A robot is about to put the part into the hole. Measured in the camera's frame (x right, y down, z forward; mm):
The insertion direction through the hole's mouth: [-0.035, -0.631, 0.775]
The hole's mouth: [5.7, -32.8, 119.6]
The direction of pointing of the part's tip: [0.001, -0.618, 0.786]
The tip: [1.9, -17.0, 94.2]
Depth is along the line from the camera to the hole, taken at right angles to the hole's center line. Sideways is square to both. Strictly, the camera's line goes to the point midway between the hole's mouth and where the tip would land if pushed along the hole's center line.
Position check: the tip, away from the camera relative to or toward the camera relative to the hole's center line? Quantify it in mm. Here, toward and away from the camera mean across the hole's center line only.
toward, 4.5 mm
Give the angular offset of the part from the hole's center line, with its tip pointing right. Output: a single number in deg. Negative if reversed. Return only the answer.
2
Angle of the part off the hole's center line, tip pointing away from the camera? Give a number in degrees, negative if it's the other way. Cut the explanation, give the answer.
1
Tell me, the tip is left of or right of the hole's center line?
left
